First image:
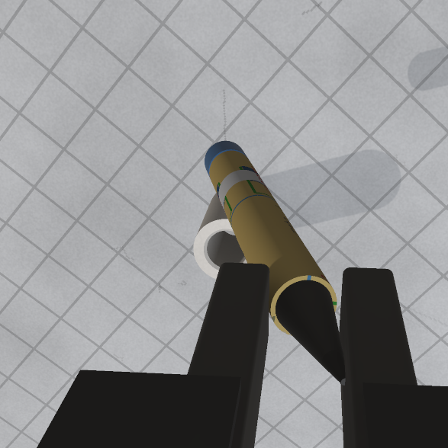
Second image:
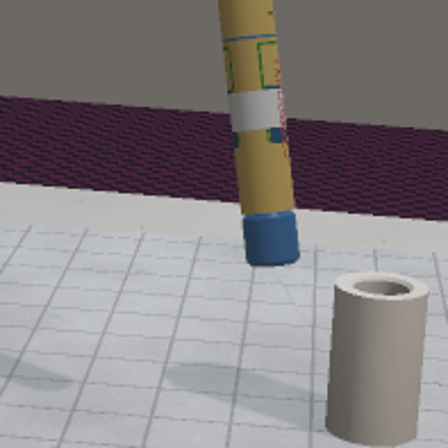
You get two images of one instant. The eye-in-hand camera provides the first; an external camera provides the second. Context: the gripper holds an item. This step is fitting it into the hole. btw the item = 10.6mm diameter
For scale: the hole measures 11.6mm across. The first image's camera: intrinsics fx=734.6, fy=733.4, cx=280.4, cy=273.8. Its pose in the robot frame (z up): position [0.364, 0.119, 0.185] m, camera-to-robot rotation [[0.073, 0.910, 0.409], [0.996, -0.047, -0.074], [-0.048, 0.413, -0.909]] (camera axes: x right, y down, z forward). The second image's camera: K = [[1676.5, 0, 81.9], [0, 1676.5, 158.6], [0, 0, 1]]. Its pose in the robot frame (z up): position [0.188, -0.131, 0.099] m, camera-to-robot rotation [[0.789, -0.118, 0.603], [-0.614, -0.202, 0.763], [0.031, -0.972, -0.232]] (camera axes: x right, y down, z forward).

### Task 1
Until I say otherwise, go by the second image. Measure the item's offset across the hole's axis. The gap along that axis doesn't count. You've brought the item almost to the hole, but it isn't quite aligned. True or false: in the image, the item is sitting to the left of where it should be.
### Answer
True
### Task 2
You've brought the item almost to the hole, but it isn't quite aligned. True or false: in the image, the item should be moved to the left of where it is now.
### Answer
False
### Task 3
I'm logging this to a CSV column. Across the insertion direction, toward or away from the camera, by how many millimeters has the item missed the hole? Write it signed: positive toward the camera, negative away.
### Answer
18.6
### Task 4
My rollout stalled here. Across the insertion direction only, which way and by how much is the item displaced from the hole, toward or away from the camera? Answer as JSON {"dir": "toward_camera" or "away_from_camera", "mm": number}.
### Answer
{"dir": "toward_camera", "mm": 18.6}
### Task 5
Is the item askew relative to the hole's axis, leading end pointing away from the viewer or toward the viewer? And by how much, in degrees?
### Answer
11° toward
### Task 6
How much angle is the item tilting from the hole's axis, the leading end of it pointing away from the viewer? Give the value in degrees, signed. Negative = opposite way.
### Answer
-11
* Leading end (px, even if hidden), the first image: (224, 160)
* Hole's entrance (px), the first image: (227, 250)
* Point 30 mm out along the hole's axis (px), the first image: (212, 297)
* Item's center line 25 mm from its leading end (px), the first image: (240, 190)
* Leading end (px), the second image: (273, 264)
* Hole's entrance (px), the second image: (381, 285)
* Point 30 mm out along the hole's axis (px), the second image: (392, 143)
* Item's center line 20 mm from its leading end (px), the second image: (262, 163)
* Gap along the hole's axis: 8.2 mm
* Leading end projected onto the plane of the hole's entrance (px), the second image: (271, 304)
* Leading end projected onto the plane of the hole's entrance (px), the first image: (228, 151)
